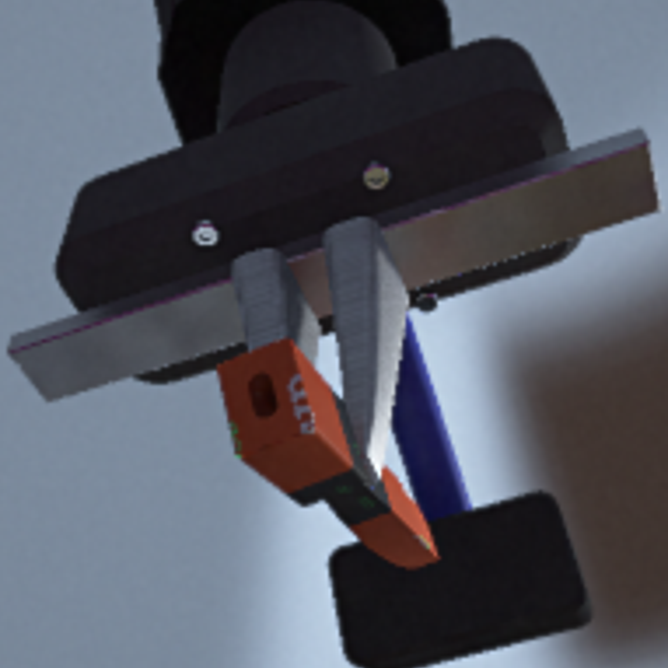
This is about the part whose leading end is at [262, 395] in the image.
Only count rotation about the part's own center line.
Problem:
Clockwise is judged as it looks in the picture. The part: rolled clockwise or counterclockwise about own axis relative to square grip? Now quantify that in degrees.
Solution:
counterclockwise, 6°

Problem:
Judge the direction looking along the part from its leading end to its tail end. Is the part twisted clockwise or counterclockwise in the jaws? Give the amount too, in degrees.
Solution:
counterclockwise, 6°
